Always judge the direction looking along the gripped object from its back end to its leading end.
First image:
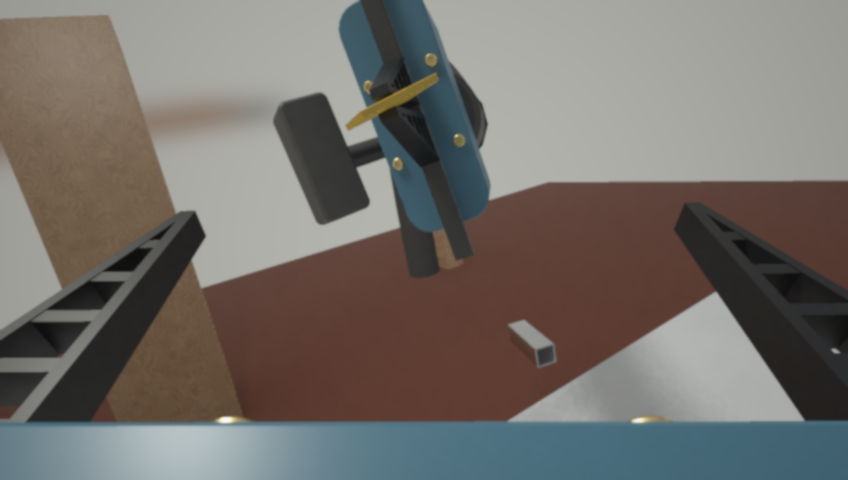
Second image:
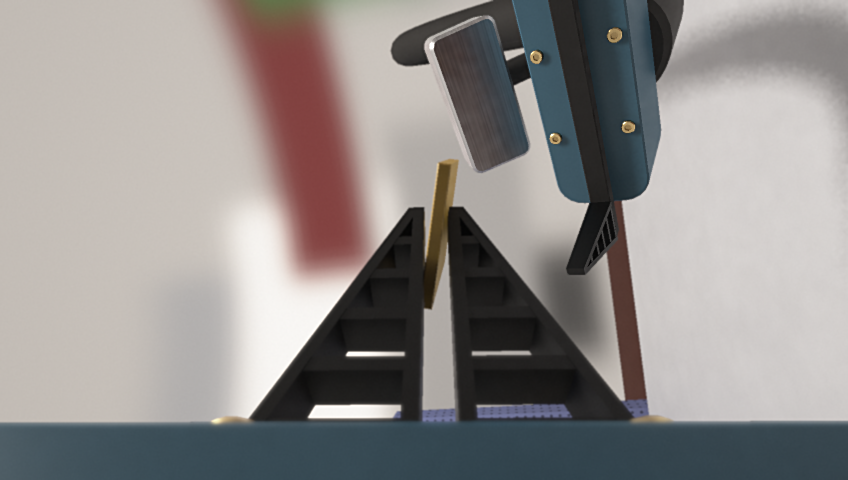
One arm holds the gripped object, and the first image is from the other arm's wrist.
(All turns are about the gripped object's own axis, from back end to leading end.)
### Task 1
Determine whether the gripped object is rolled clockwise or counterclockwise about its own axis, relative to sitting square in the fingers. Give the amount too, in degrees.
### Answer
8 degrees clockwise
